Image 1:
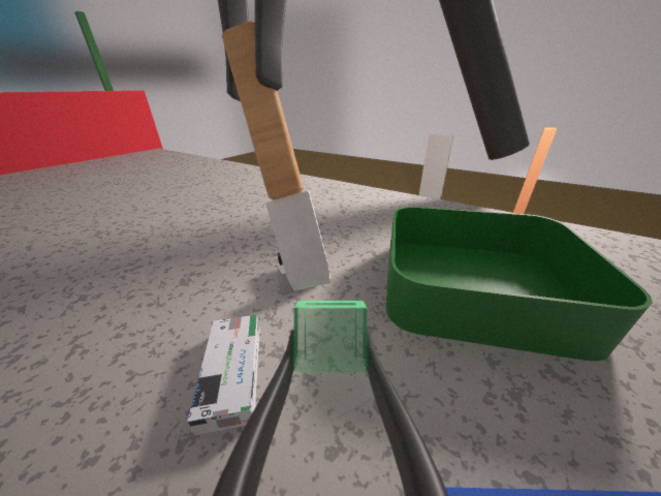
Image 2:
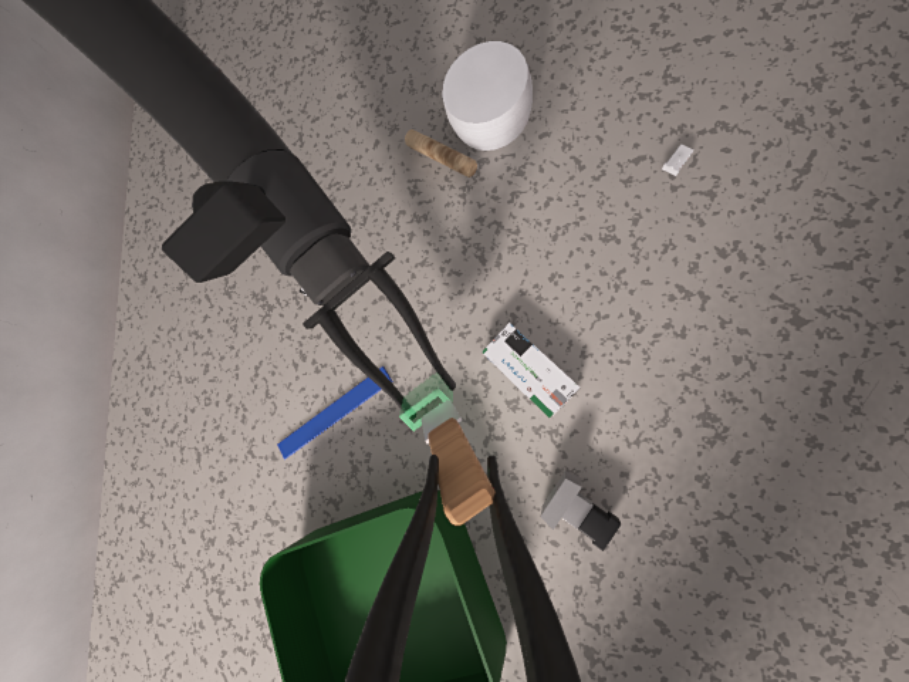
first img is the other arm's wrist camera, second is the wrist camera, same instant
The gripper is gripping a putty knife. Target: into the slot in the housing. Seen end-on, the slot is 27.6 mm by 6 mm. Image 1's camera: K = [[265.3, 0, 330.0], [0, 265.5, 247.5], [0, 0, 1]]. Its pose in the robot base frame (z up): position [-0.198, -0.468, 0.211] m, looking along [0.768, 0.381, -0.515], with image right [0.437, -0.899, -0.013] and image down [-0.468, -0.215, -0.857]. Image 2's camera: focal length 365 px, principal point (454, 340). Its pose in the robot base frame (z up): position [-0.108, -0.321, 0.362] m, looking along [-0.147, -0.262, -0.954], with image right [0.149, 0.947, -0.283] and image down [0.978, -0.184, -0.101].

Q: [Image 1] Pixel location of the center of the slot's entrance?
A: (330, 304)

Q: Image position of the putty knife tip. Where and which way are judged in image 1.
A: (312, 286)

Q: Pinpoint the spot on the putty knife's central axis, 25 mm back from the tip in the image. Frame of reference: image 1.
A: (299, 242)

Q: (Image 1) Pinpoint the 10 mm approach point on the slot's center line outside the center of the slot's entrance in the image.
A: (330, 285)

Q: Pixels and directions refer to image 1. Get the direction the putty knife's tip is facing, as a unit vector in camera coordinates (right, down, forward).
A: [0.25, 0.96, 0.13]

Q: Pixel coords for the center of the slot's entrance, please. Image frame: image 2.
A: (425, 410)

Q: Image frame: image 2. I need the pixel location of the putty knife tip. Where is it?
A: (435, 408)

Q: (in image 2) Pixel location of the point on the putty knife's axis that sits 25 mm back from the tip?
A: (439, 418)

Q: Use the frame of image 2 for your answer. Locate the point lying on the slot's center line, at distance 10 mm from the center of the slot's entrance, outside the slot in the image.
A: (424, 417)

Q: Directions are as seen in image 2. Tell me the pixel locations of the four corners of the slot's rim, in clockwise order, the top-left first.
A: (408, 417), (437, 396), (443, 402), (413, 423)

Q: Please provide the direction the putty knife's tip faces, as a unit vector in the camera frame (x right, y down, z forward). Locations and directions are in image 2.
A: [-0.14, -0.07, 0.99]

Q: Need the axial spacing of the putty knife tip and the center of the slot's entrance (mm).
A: 9.5

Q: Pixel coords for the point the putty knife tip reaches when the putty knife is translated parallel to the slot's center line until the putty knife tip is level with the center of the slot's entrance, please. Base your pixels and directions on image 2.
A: (436, 401)

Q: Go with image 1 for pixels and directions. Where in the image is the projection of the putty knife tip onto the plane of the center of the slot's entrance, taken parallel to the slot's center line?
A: (312, 304)

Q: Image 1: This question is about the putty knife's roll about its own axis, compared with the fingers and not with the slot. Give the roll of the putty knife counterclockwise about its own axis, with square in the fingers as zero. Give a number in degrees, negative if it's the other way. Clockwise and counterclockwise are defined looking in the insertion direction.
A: 32

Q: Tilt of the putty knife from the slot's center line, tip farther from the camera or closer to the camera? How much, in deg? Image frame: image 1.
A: 6 degrees farther

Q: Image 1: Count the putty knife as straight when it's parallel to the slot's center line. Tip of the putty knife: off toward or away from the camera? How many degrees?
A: Away, 6°

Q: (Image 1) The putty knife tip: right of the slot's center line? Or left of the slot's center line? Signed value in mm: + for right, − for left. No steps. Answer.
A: -10.0

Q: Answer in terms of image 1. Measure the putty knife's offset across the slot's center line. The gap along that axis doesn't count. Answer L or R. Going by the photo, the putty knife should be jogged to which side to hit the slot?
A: R

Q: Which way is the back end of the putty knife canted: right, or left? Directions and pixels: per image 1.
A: It's canted left.

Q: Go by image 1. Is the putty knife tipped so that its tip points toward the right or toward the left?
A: Its tip points toward the right.

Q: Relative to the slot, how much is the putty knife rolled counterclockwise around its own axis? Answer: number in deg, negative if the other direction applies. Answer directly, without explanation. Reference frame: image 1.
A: -7
